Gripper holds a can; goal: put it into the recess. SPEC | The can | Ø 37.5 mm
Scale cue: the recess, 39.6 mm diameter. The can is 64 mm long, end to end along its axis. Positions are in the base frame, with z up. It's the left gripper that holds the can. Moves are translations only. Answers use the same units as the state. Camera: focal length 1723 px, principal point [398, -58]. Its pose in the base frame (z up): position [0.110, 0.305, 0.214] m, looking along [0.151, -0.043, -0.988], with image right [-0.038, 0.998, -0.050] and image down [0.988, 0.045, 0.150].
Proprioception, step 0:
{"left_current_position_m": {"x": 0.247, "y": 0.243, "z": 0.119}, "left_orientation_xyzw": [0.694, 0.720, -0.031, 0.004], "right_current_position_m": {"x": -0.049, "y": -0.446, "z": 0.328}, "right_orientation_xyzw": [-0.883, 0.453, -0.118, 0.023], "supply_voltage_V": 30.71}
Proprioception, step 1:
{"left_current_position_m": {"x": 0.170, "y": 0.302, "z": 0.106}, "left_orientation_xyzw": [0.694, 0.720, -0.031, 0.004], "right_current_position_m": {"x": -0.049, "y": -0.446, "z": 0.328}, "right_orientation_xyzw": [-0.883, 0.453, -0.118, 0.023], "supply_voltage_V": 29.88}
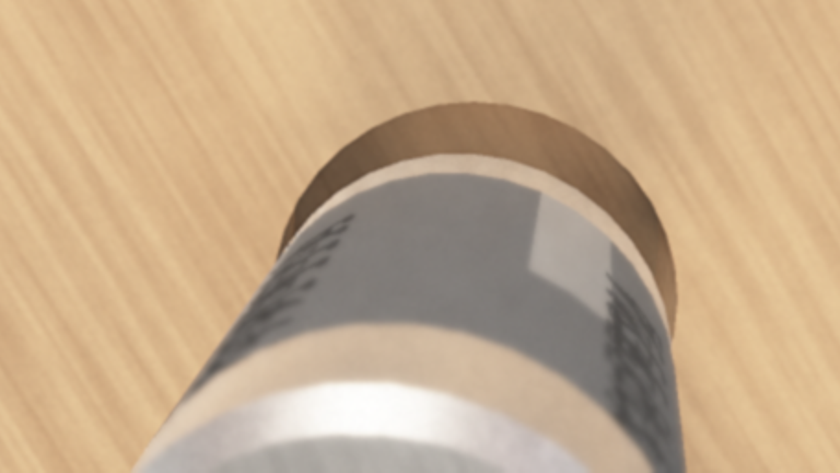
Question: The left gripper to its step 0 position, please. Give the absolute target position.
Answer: {"x": 0.247, "y": 0.243, "z": 0.119}
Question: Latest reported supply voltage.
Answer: 29.88 V
